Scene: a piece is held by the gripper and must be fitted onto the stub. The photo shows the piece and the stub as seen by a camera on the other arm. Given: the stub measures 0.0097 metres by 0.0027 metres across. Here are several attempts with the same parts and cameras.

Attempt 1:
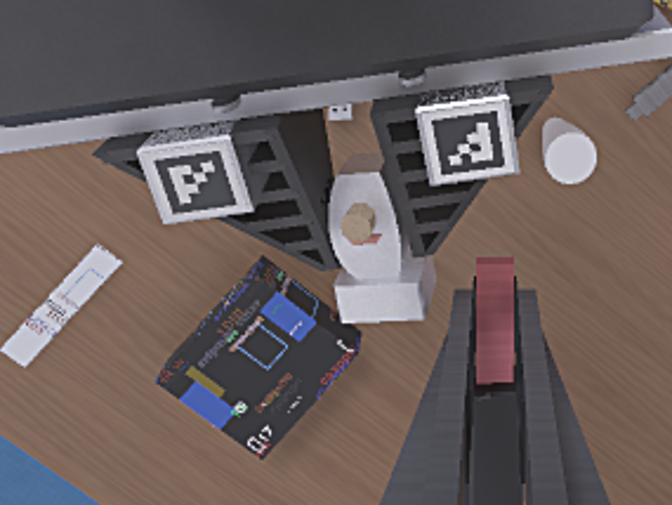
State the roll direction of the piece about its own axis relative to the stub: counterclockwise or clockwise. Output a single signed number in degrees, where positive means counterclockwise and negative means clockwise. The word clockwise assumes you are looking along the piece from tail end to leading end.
-7

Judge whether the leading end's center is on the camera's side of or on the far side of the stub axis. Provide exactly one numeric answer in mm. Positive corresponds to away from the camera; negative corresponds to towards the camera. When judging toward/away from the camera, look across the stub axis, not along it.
-14

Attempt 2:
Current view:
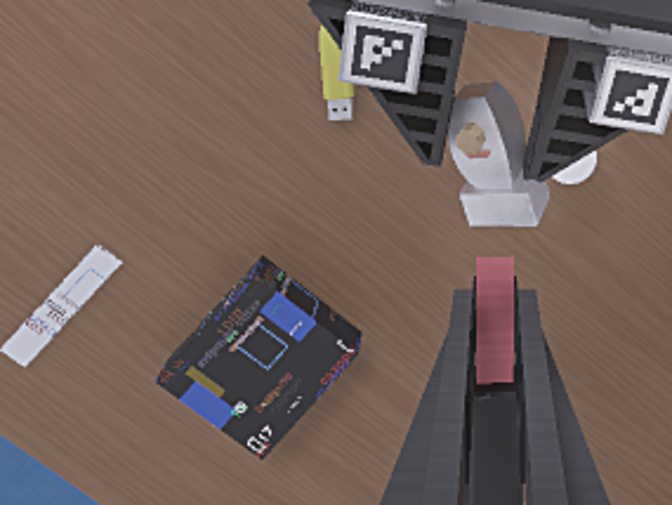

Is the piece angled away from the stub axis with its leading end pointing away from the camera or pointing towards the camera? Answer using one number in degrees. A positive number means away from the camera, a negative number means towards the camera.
0

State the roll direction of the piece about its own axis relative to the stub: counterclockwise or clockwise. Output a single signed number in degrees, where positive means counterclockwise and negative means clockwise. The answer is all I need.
-24

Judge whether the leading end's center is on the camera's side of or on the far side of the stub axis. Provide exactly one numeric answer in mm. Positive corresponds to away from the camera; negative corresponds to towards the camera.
5

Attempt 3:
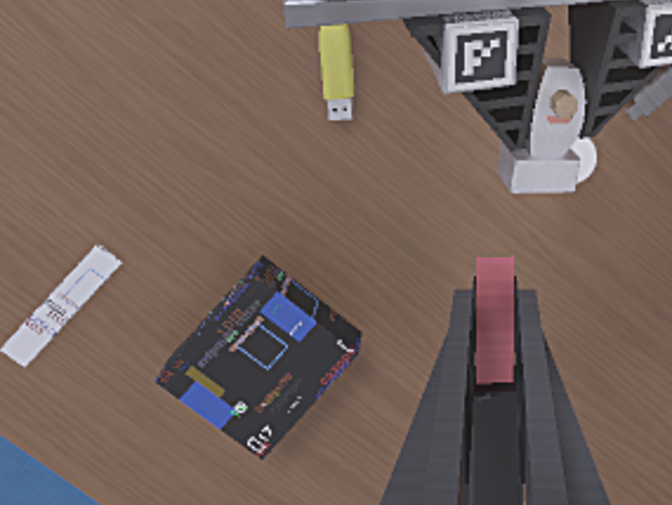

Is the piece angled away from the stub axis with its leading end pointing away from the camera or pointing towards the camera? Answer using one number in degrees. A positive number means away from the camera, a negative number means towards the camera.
-5

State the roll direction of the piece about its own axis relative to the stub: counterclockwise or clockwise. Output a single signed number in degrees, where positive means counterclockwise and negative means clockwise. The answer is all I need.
17

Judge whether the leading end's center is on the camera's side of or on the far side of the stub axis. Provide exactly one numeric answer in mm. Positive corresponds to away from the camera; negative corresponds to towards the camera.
15

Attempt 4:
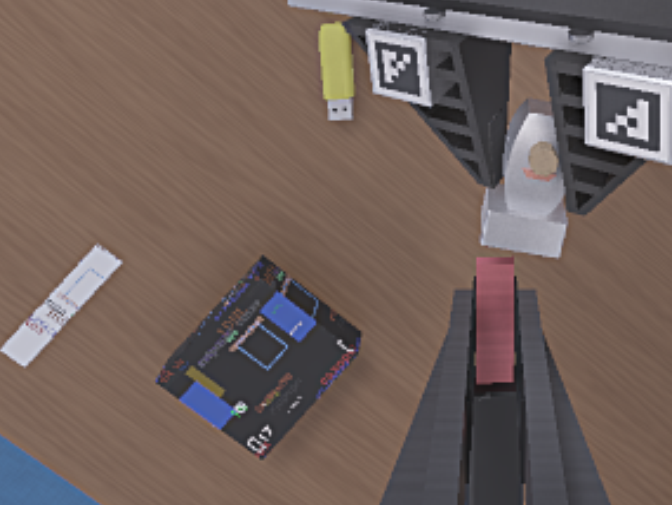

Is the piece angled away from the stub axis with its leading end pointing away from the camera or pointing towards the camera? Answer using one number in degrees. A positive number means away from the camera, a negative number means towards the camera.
-1

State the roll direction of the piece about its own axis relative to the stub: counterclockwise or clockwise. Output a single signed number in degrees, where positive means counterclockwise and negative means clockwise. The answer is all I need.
-1

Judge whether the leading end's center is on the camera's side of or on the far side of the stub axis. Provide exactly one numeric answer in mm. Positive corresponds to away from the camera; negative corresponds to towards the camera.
-3

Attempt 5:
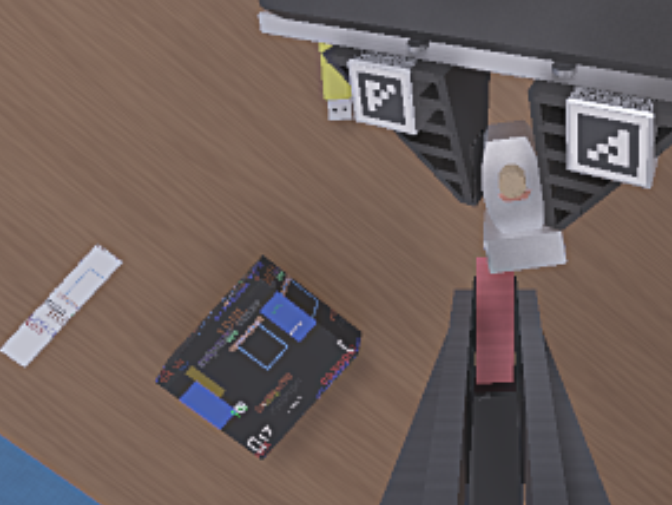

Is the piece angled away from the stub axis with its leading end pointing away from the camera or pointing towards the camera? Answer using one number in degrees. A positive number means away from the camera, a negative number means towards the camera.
1

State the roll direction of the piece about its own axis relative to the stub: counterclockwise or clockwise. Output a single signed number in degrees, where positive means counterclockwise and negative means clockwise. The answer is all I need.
-2

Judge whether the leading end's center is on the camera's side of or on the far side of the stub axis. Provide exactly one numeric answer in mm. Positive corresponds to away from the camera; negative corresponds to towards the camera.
1

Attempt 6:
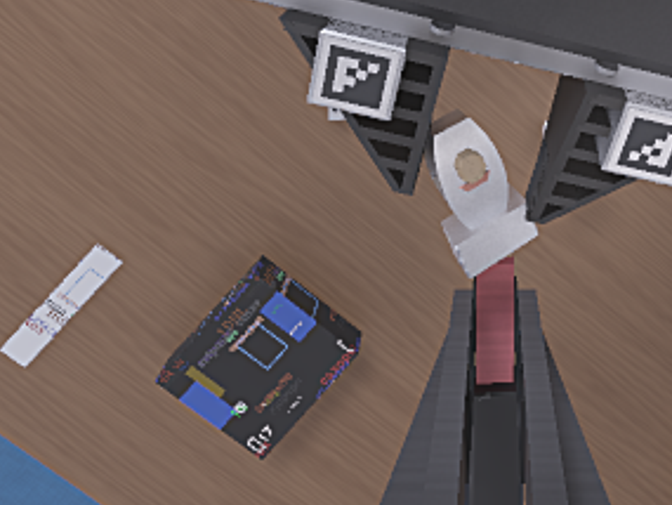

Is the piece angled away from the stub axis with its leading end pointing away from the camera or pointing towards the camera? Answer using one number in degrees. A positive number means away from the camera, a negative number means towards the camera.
-1

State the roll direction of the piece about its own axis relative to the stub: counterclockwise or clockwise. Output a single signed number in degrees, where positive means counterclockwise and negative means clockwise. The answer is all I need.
22

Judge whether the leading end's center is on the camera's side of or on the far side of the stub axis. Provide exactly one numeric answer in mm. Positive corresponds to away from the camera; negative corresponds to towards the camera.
-4

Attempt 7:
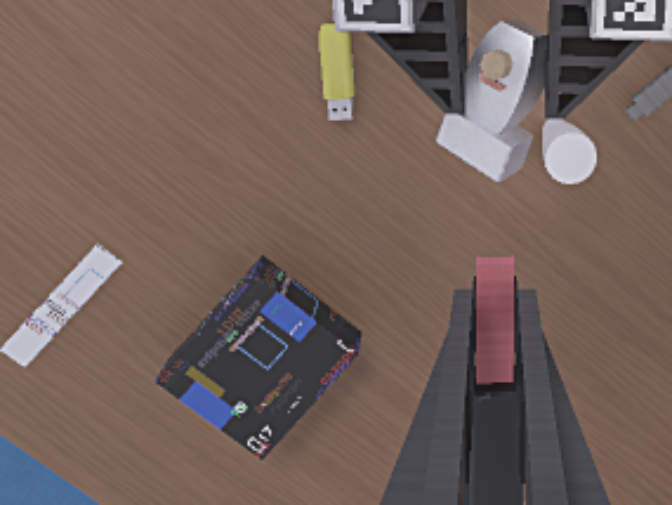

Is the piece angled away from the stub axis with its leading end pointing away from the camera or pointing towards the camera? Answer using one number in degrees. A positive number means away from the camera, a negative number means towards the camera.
-2

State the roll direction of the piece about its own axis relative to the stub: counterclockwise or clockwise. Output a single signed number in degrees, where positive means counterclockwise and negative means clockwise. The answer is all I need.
-33

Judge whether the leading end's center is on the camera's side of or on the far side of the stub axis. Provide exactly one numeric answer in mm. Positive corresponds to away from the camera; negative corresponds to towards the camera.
0

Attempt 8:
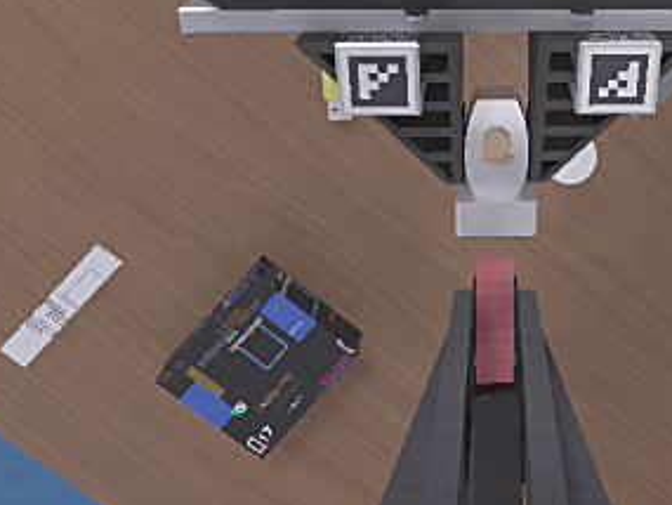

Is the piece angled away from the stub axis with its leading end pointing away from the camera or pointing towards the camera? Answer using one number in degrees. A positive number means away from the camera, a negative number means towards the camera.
0

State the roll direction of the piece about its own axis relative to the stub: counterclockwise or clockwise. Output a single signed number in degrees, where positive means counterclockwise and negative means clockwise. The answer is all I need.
0

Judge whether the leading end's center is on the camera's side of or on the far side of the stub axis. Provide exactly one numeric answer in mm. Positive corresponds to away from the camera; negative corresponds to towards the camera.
0
